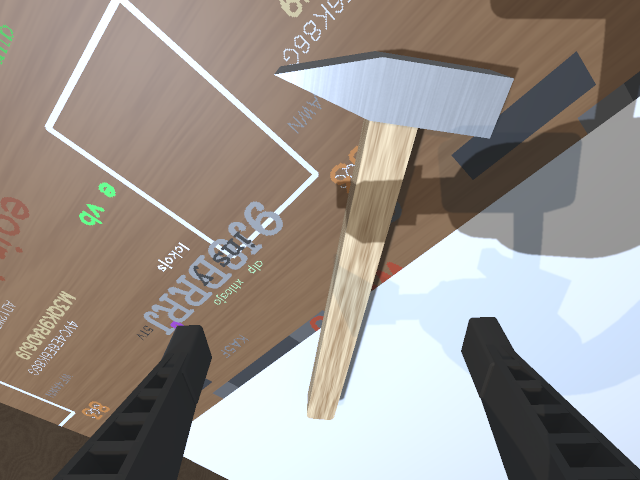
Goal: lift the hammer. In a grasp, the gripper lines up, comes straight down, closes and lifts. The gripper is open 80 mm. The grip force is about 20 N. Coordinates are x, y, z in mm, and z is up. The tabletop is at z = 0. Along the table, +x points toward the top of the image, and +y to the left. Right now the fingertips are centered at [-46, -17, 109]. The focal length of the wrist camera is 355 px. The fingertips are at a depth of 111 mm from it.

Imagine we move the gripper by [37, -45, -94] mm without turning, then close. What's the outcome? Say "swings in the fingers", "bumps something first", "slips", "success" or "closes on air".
success
